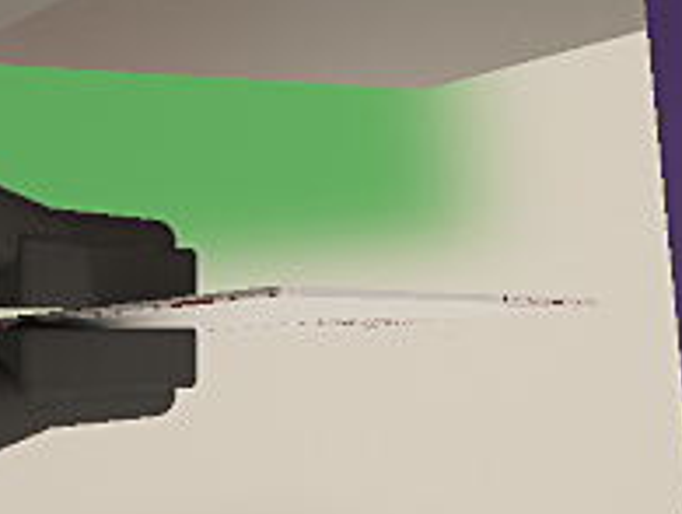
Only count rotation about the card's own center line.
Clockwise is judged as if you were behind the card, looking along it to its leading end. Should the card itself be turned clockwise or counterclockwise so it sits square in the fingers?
clockwise

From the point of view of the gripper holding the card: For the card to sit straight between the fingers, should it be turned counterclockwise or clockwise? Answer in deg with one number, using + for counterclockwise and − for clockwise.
-5

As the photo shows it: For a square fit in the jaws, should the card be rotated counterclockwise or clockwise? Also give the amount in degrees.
5 degrees clockwise

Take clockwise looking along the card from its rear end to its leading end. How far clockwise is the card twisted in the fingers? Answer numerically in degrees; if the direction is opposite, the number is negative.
-5
